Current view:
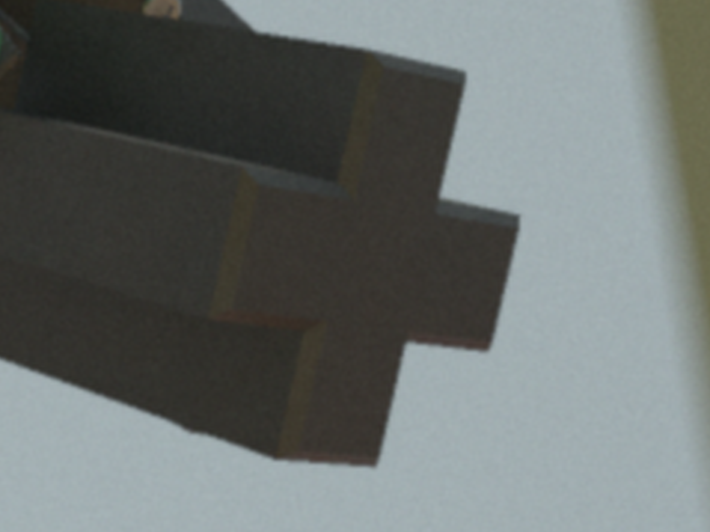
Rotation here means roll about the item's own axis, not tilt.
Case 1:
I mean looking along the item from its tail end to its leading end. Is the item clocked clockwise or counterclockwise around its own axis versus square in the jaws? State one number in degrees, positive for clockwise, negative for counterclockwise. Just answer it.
27

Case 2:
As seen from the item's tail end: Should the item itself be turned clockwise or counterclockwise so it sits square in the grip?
Counterclockwise
